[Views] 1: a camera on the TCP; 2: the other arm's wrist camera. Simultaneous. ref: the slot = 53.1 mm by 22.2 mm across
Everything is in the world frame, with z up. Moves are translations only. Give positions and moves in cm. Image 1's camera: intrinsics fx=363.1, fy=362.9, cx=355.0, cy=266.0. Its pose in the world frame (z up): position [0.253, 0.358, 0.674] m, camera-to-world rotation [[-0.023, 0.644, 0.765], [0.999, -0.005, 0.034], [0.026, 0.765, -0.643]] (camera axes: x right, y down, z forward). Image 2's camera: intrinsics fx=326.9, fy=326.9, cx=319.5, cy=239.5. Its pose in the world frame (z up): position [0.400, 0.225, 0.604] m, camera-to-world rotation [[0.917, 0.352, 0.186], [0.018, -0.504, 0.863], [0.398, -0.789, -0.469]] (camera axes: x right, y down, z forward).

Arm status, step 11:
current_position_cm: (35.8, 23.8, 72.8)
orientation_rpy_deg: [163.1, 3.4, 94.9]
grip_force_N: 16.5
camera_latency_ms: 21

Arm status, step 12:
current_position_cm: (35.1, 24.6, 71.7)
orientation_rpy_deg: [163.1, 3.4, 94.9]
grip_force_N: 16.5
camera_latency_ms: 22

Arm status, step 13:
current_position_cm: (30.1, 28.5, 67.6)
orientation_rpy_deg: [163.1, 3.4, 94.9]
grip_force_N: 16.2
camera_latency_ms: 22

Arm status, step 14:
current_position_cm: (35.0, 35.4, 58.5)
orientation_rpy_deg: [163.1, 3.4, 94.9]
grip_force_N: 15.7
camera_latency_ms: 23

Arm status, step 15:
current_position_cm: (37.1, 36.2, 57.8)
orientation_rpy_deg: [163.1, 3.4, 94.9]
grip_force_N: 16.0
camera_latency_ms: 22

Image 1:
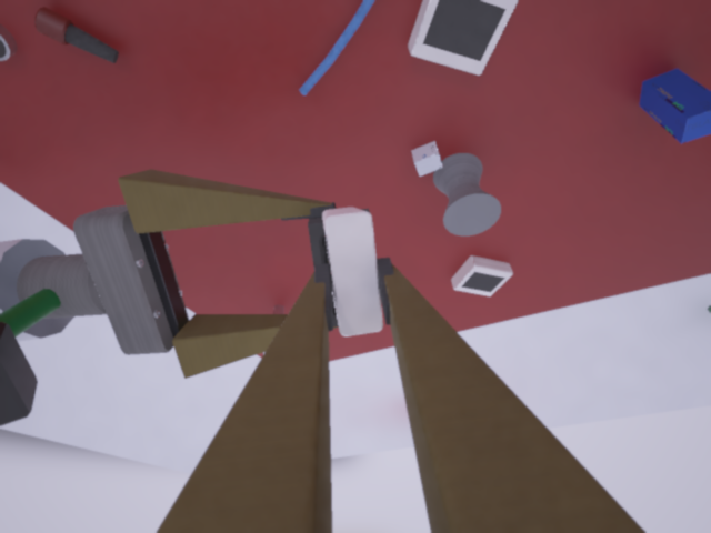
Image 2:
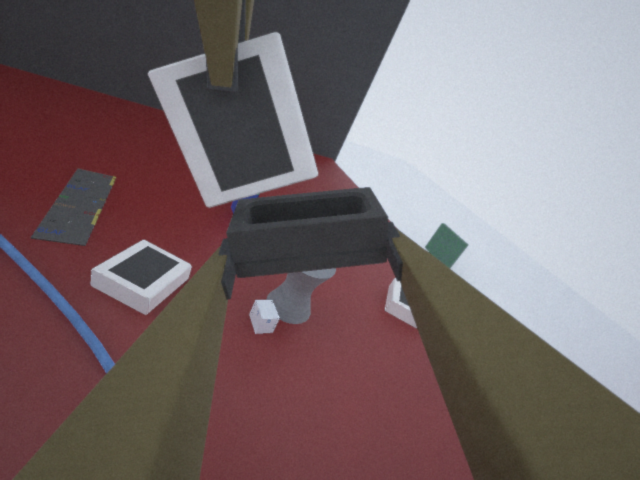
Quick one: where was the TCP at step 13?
(30.1, 28.5, 67.6)
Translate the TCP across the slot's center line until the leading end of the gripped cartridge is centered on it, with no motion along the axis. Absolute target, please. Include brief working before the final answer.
Now at (37.1, 36.2, 57.8)
Move by (1.5, 0.1, 0.8)
x: 37.1 + 1.5 = 38.6
y: 36.2 + 0.1 = 36.3
z: 57.8 + 0.8 = 58.6
=> (38.6, 36.3, 58.6)
